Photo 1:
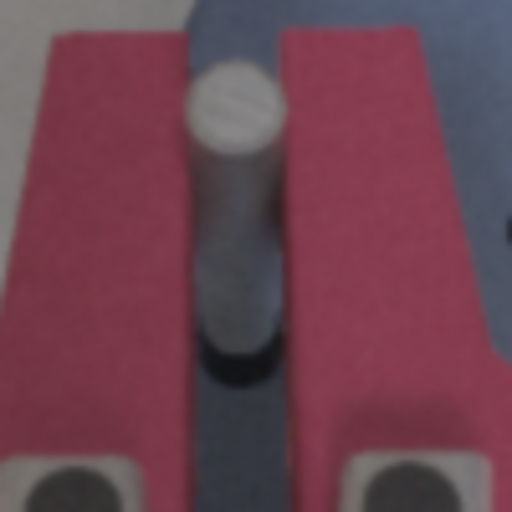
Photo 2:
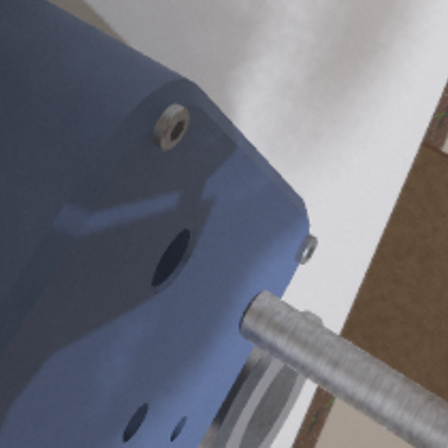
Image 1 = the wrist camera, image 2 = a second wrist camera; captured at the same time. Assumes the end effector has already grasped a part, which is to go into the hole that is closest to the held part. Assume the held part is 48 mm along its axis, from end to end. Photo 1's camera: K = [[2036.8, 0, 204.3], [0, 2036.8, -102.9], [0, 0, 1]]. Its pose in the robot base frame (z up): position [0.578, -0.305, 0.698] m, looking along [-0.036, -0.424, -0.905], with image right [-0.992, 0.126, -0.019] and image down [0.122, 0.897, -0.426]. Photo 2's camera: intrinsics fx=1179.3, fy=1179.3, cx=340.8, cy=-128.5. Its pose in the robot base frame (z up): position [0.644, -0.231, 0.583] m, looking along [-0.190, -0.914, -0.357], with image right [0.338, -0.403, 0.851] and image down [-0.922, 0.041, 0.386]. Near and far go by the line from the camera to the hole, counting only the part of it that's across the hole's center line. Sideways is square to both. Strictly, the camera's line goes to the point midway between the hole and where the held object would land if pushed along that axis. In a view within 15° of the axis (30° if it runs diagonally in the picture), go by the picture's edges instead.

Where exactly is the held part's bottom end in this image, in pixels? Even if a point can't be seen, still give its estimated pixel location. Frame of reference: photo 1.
(239, 320)
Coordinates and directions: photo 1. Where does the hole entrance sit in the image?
(240, 342)
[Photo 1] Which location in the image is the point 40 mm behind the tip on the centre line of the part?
(236, 151)
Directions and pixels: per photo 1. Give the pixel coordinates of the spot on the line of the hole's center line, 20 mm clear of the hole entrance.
(239, 278)
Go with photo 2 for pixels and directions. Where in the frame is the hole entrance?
(174, 259)
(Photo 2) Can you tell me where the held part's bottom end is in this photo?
(250, 310)
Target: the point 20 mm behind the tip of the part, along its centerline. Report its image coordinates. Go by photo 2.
(413, 413)
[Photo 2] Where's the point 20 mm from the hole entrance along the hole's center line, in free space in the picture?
(327, 355)
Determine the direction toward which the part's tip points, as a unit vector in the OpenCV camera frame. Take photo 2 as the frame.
[-0.85, -0.39, 0.36]
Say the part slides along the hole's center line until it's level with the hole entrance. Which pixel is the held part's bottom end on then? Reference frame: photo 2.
(171, 261)
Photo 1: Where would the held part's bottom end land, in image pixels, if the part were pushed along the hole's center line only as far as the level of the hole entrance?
(239, 352)
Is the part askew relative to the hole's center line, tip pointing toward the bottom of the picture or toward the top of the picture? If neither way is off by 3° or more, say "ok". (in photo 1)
ok
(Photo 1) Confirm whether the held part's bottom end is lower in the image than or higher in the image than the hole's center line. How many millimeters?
lower, 0.7 mm
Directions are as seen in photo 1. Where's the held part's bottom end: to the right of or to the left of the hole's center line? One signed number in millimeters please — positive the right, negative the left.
0.0
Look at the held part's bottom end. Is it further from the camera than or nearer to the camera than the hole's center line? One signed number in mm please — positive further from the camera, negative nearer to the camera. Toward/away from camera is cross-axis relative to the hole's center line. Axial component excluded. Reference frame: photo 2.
-0.7
